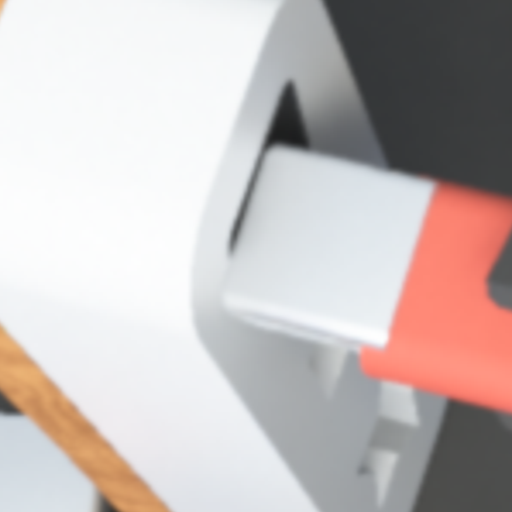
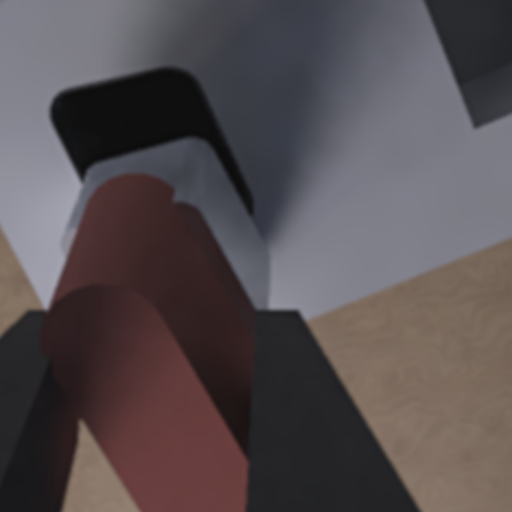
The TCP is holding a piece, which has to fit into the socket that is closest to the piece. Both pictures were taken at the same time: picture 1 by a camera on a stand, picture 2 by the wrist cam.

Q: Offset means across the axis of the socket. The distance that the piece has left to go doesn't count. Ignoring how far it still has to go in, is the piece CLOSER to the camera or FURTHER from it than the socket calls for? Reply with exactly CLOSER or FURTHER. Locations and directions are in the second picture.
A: FURTHER
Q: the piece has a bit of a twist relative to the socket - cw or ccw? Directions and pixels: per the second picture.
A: ccw
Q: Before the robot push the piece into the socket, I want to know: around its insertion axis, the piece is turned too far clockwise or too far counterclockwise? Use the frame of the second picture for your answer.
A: Too far counterclockwise
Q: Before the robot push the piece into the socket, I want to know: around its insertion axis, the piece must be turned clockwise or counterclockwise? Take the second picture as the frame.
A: Clockwise
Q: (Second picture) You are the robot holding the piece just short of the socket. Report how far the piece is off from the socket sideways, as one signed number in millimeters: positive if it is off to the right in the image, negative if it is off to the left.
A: +3.1 mm
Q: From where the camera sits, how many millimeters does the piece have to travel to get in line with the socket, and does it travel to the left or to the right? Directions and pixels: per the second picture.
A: 3.1 mm, to the left
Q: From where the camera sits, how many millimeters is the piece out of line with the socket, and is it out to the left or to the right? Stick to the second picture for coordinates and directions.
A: 3.1 mm, to the right
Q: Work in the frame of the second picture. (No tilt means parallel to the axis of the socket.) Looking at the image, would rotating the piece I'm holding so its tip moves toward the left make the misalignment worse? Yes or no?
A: No
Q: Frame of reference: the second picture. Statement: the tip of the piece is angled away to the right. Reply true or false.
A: true
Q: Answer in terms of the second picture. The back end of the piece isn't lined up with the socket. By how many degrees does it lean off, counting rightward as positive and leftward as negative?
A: -2.1°
